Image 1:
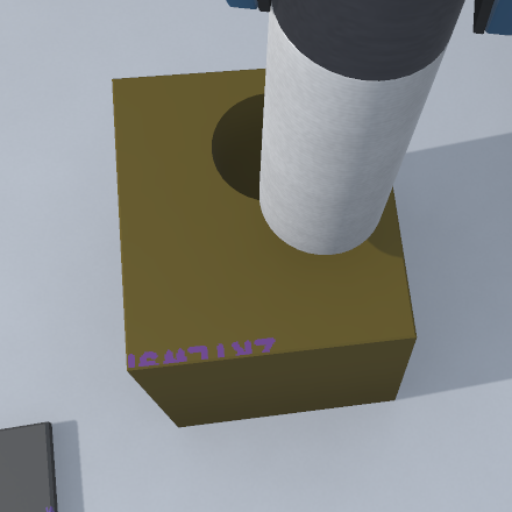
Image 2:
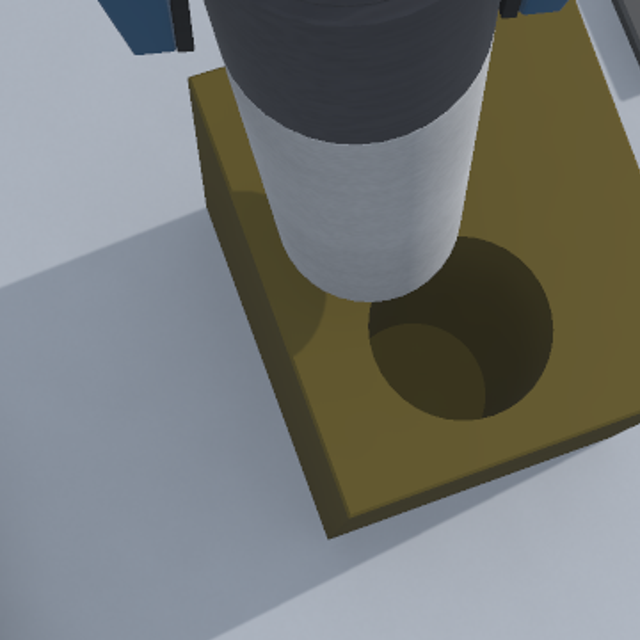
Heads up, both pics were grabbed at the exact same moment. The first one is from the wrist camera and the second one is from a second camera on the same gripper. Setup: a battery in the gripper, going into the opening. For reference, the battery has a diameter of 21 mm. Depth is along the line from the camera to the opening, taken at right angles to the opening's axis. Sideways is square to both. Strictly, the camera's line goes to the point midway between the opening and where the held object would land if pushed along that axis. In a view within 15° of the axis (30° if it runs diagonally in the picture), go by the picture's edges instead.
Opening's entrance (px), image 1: (274, 146)
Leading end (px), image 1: (321, 198)
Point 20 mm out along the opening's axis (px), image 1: (266, 81)
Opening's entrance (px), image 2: (461, 327)
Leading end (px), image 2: (368, 212)
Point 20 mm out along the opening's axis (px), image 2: (491, 285)
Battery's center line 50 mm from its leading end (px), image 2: (354, 7)
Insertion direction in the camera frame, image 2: [-0.10, 0.07, 0.99]
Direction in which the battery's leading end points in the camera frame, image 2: [0.00, 0.06, 1.00]
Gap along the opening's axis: 7.0 mm
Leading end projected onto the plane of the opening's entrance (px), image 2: (364, 230)
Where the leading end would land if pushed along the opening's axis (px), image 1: (322, 216)
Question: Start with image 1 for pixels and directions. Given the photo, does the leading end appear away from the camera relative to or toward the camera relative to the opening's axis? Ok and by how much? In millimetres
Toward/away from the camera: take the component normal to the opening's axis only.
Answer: Toward, 14.6 mm
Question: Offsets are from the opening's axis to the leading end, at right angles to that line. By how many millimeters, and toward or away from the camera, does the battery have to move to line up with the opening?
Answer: 14.6 mm away from the camera.
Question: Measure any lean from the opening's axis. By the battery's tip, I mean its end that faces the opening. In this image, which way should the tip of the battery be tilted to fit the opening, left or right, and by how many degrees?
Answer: Right, 5.9 degrees
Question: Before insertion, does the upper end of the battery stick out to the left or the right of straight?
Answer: right
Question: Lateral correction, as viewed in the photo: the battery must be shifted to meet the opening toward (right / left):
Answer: Left
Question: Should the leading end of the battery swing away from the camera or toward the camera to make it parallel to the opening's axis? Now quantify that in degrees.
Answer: Toward, 1.1 degrees
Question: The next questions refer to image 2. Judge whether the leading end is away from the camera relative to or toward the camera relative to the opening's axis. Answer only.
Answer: Away
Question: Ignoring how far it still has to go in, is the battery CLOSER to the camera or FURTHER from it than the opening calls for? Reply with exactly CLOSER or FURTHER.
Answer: FURTHER
